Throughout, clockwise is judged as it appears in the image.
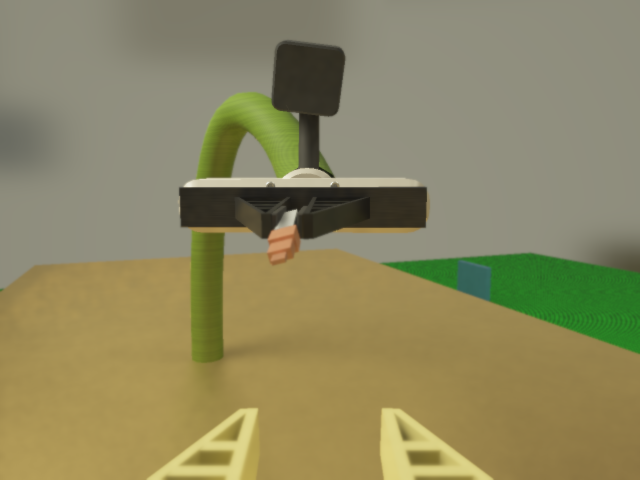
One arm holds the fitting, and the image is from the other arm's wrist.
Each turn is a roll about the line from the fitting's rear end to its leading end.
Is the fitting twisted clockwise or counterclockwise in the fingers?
counterclockwise
